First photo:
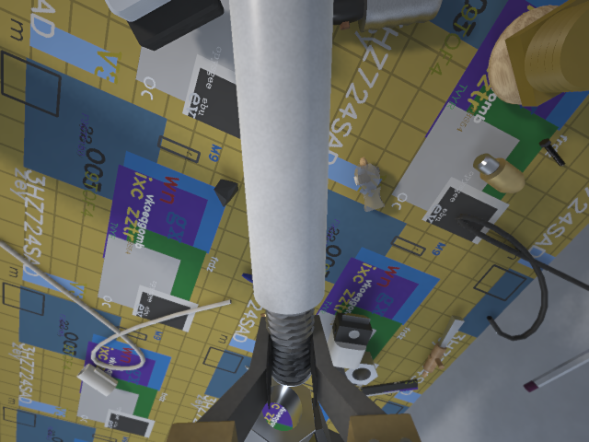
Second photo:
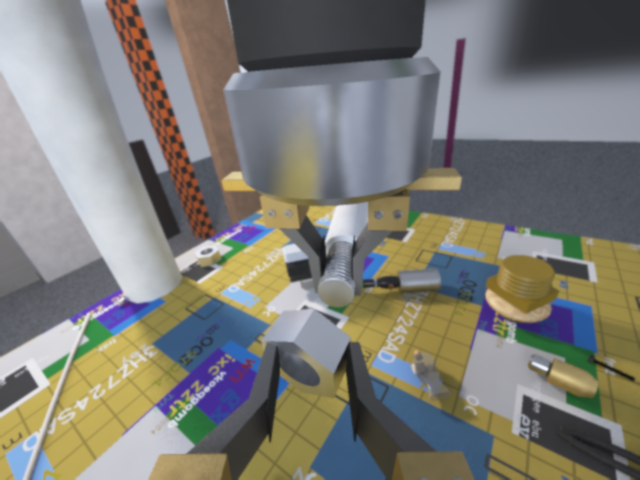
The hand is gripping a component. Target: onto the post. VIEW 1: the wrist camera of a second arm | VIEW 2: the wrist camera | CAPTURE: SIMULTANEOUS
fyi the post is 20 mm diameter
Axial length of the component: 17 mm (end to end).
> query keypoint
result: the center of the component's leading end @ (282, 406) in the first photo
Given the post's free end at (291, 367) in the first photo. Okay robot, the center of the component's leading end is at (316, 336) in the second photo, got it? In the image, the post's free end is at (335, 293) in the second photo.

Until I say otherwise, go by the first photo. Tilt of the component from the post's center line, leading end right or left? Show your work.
Leading end at (282, 406)
10 mm back along its center line: (276, 417)
If it were straight, that would be at (282, 419)
The difference has a component of 5.8 px left
At about 2.0 px/mm, that's 5.8 / 2.0 = 2.9 mm
Its rear end leans asin(2.9 / 10) = 17° that way, so its leading end points right
Answer: right

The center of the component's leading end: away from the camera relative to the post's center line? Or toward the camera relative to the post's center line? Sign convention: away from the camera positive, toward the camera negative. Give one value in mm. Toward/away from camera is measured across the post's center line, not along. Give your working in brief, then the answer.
The first photo: leading end at (282, 406), post at (291, 367)
The second photo: leading end at (316, 336), post at (335, 293)
Let g be the gap along the axis, d the offset away from the first photo's camera, and s the offset to the right in the first photo
s ≈ -5.0 mm
In the first photo it looks 16.5 mm out along the axis: 0.64 g - 0.77 d - 0.02 s = 16.5
In the second photo it looks 19.8 mm out along the axis: 0.64 g + 0.76 d - 0.12 s = 19.8
Solving: g = 27.8 mm, d = 1.8 mm
Answer: 1.8

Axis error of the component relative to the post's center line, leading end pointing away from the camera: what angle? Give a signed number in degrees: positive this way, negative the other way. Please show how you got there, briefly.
Leading end at (282, 406)
10 mm back along its center line: (276, 417)
If it were straight, that would be at (282, 419)
The difference has a component of 2.6 px away from the camera
At about 2.1 px/mm, that's 2.6 / 2.1 = 1.2 mm
Its rear end leans asin(1.2 / 10) = 7° that way, so its leading end points toward the camera
Answer: -7
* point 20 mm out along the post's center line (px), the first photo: (292, 398)
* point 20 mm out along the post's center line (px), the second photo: (330, 321)
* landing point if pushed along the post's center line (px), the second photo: (326, 295)
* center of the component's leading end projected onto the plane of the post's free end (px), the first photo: (280, 364)

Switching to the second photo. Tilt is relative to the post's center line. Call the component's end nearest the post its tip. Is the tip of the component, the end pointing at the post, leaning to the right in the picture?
Yes

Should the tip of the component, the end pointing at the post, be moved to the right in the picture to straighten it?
No
